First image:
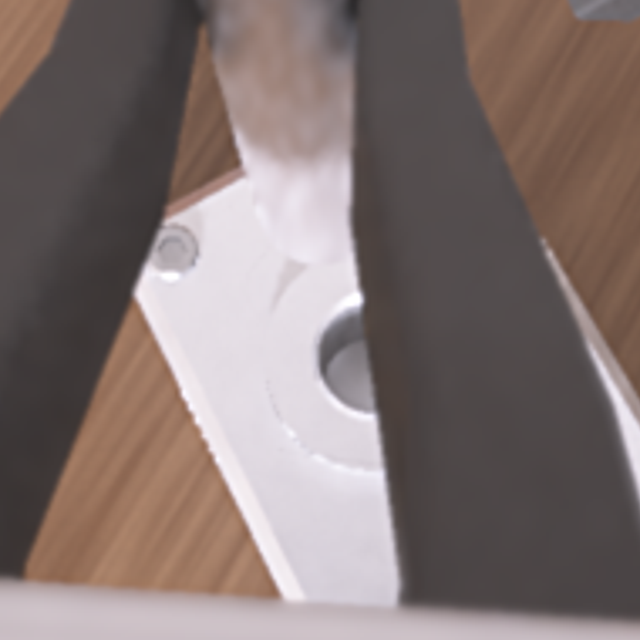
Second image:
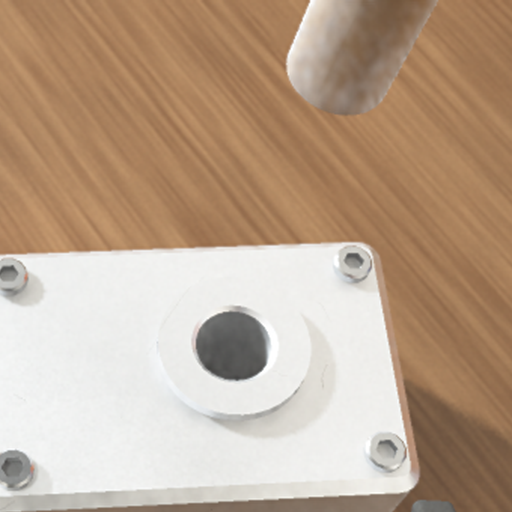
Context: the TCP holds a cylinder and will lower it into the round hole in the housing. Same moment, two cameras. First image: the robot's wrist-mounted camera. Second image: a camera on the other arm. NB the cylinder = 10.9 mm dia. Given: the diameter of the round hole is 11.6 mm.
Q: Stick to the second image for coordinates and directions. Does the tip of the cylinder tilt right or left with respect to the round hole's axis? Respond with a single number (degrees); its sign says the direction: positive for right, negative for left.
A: -5.7

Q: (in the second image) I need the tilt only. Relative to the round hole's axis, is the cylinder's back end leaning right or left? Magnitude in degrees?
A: Right, 5.7°

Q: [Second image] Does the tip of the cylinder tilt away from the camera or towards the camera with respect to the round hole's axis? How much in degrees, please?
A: Towards, 2.3°

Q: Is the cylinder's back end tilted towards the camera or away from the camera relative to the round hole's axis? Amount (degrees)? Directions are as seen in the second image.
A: Away, 2.3°

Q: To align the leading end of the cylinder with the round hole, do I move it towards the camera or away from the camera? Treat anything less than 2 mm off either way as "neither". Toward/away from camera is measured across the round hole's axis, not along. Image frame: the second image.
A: Towards
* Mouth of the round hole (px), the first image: x=371, y=355
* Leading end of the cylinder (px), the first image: x=322, y=199
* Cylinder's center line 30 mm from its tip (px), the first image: x=291, y=48
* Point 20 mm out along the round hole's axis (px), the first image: x=371, y=316
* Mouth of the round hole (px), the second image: x=234, y=343
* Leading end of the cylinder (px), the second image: x=337, y=72
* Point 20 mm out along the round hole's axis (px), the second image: x=254, y=278
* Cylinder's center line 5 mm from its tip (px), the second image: x=353, y=39
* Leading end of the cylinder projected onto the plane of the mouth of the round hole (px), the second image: x=254, y=326
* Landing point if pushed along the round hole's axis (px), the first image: x=334, y=339

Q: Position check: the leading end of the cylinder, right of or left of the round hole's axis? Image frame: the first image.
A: Left

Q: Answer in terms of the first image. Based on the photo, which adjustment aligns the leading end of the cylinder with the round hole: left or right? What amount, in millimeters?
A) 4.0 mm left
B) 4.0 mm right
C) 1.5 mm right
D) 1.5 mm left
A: B
